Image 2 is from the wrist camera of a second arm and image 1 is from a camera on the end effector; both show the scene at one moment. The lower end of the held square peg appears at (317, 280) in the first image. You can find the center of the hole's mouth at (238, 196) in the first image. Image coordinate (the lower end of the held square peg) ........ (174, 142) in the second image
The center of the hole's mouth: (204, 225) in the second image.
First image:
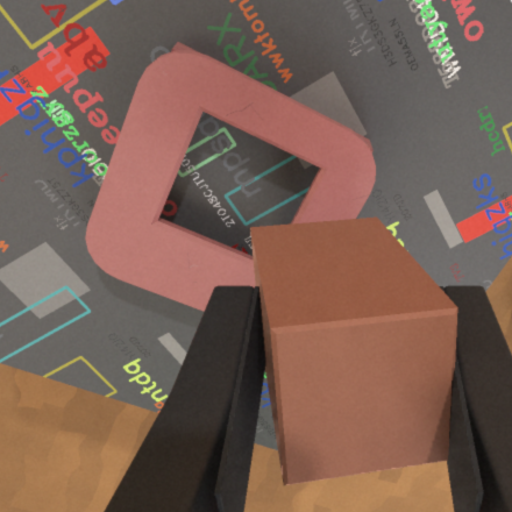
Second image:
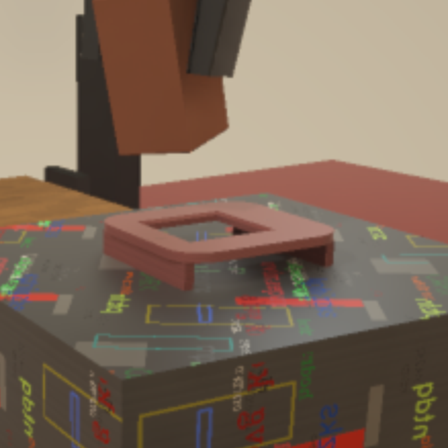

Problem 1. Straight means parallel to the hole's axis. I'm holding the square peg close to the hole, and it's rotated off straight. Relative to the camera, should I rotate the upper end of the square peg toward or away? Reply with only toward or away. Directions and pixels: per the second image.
away
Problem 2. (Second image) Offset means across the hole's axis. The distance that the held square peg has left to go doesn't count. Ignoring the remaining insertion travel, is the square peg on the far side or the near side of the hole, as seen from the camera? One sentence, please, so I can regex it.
It is on the far side.
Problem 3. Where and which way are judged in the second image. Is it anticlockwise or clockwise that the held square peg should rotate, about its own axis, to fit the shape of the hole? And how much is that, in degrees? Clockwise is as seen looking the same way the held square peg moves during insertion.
29° clockwise
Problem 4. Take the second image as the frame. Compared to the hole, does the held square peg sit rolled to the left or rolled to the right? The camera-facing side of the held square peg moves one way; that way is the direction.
right
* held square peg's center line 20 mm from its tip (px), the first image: (334, 321)
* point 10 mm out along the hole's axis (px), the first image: (235, 215)
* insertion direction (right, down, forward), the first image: [-0.08, -0.53, 0.84]
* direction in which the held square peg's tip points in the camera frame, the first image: [-0.20, -0.39, 0.90]
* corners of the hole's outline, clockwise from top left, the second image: (141, 221), (216, 211), (270, 229), (191, 241)
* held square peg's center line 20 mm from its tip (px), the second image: (164, 76)
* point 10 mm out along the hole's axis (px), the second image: (205, 192)
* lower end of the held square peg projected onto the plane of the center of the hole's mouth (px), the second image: (172, 213)
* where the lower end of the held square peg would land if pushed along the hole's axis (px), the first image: (313, 233)
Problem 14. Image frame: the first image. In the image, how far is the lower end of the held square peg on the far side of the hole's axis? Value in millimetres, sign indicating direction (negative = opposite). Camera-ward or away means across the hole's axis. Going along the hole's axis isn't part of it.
+8.2
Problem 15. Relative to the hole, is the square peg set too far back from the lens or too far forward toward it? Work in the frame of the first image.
Too far back from the lens, 8.2 mm.
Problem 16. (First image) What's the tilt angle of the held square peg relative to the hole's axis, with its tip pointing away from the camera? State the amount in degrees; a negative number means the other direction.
+9
